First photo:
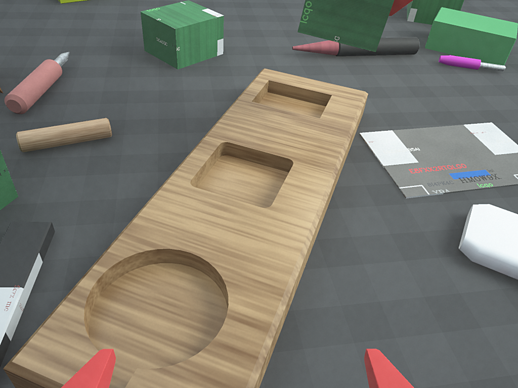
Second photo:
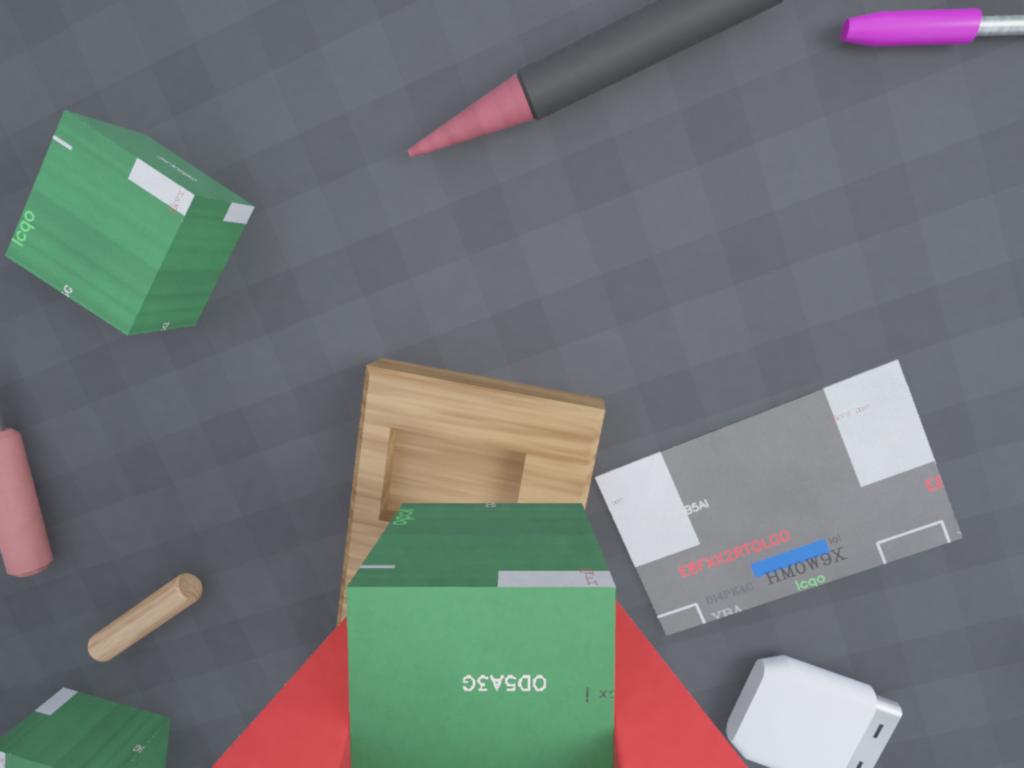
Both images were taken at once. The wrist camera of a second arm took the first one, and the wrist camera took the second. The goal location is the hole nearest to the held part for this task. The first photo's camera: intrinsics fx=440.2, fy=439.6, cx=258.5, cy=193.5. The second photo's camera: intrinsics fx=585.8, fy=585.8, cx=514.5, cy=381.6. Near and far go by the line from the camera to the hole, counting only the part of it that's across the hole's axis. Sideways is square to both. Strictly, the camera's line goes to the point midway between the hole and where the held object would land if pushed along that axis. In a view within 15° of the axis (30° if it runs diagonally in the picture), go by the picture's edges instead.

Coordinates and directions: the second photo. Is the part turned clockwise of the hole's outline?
No.

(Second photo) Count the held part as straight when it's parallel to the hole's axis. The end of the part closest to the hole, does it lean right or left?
It leans left.

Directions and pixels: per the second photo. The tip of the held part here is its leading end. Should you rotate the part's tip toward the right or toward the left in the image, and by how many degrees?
Toward the right, 3°

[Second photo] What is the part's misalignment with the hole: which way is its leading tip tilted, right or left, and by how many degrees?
Left, 3 degrees

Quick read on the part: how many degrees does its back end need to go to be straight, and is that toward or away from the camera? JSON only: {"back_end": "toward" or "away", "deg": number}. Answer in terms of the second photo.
{"back_end": "away", "deg": 8}

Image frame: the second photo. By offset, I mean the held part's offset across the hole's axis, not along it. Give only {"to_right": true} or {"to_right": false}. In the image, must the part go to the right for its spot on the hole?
{"to_right": false}

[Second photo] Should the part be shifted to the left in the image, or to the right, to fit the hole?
It should be shifted to the left.
